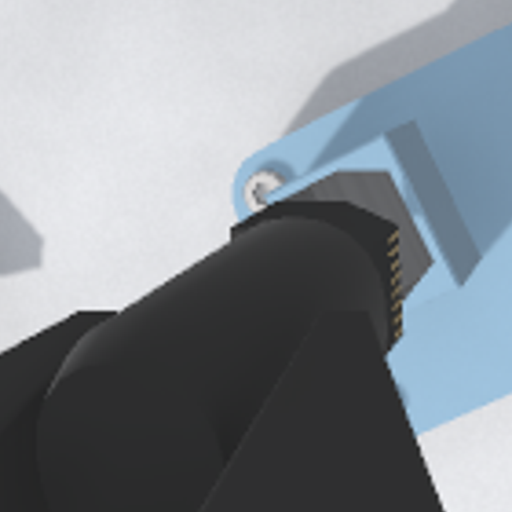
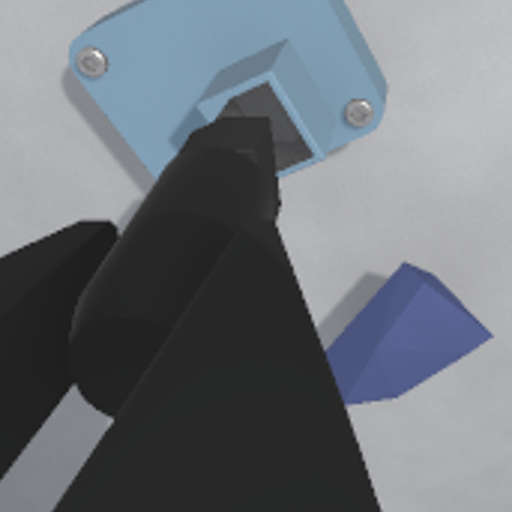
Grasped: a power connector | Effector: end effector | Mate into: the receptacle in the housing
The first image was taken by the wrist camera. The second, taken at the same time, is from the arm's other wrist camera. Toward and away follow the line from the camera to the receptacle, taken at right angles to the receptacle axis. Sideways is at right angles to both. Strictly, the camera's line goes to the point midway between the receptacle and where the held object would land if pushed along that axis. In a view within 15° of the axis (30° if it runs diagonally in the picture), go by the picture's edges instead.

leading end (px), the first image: x=339, y=279
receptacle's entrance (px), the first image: x=360, y=241
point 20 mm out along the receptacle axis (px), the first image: x=316, y=276
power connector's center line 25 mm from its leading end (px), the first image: x=263, y=349
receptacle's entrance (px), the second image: x=261, y=133
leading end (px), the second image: x=237, y=162
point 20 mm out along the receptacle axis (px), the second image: x=236, y=186
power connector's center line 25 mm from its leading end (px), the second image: x=201, y=238
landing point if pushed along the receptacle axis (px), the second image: x=255, y=126
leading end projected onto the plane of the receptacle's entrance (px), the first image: x=369, y=253
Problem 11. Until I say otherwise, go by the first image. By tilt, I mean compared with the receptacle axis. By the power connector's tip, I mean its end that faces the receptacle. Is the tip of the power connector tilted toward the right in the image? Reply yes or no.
yes
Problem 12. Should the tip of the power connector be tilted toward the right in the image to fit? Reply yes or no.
no
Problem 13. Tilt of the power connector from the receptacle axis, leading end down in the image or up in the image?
up
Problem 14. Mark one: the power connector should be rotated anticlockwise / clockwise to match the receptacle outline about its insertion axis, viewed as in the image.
anticlockwise
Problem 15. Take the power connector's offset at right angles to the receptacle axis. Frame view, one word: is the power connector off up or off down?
down
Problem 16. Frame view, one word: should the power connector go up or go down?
up
